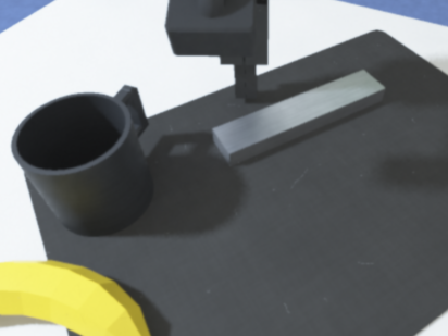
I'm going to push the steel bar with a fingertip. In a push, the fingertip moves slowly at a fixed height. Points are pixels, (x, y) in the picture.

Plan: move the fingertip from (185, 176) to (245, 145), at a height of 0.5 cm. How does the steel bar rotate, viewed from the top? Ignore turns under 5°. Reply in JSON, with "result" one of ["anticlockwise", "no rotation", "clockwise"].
{"result": "no rotation"}
